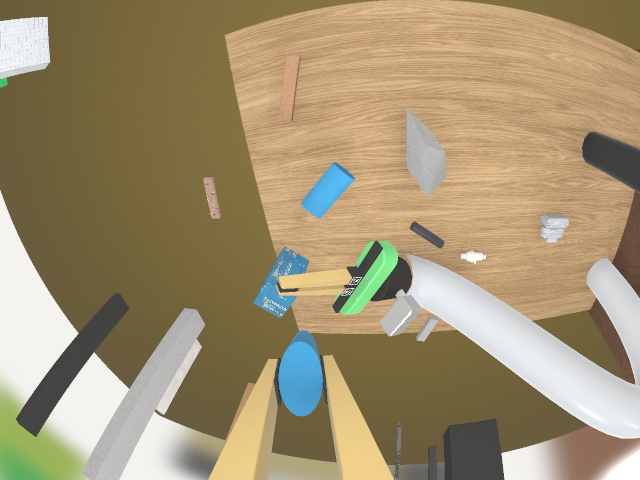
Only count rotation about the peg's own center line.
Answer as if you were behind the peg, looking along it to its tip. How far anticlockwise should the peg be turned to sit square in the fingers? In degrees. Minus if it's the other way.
4
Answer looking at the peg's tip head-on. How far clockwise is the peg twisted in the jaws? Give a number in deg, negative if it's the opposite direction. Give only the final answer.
-4
